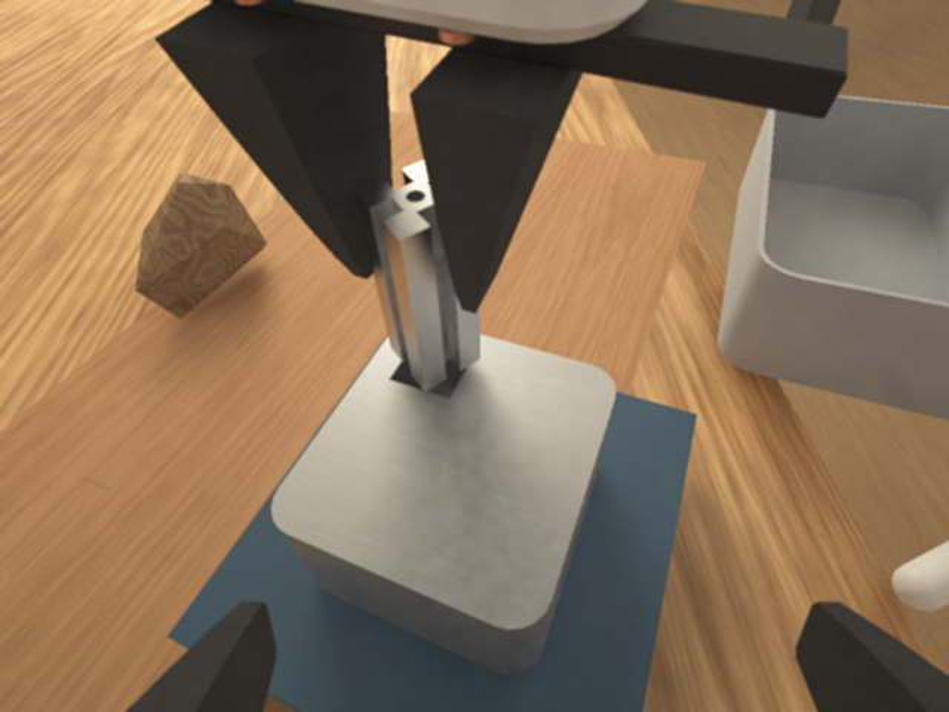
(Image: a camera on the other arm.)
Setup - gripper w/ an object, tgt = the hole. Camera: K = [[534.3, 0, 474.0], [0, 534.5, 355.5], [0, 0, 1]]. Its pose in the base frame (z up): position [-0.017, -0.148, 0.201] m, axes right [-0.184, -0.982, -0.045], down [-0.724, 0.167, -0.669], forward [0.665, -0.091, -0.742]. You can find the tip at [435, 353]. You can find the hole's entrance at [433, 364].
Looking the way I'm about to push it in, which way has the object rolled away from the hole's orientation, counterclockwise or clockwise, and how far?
Clockwise, 32°.
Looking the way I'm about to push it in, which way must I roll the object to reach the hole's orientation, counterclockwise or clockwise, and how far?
Counterclockwise, 32°.
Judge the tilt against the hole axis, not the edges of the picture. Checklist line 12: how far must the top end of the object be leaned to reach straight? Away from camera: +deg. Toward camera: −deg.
7°
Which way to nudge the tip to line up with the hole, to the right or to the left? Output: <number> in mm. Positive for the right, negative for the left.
-1.0
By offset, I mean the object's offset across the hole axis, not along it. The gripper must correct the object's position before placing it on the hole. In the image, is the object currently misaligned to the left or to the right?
To the right
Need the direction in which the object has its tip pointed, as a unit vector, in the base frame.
[0.12, 0.01, -0.99]
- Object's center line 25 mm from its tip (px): [428, 298]
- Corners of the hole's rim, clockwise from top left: [419, 334], [476, 350], [449, 398], [388, 379]
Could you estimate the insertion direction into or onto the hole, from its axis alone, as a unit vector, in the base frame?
[0.00, 0.00, -1.00]
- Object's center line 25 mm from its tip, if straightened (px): [426, 291]
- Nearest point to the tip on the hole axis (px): [432, 357]
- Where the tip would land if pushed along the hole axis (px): [436, 360]
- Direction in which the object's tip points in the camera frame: [0.01, 0.58, 0.82]
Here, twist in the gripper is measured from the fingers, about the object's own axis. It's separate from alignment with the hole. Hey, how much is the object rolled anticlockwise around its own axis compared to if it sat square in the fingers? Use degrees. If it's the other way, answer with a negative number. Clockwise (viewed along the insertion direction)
-32
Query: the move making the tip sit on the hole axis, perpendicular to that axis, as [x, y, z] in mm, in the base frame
[-1.5, 1.1, 0.0]
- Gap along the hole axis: 3.6 mm
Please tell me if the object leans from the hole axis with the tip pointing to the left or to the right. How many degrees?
Left, 1 degree
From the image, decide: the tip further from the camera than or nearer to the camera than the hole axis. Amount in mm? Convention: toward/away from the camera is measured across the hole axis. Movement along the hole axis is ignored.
Further, 1.6 mm
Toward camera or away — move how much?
1.6 mm toward the camera.
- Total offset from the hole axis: 1.9 mm
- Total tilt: 7 degrees
